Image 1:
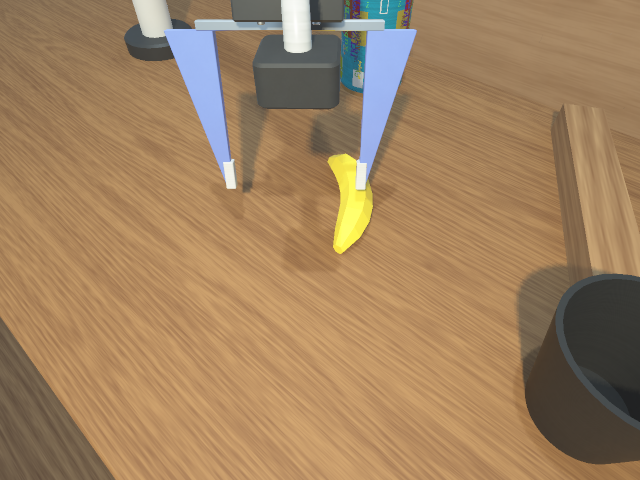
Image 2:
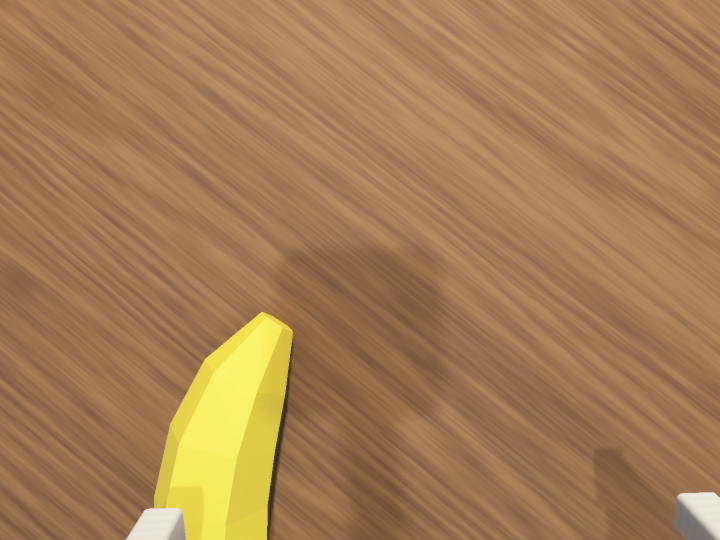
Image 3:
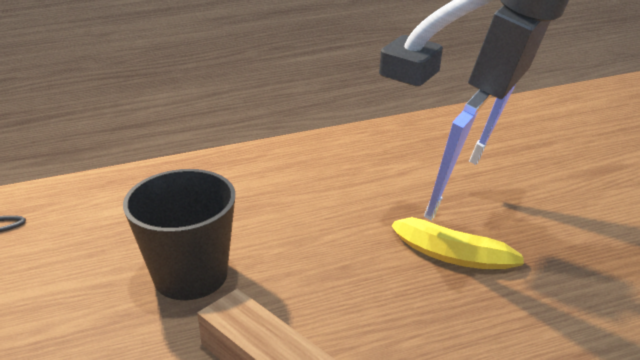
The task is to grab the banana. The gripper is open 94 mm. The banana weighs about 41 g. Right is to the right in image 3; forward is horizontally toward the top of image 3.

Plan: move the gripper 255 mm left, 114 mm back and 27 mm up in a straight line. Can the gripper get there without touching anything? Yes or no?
No
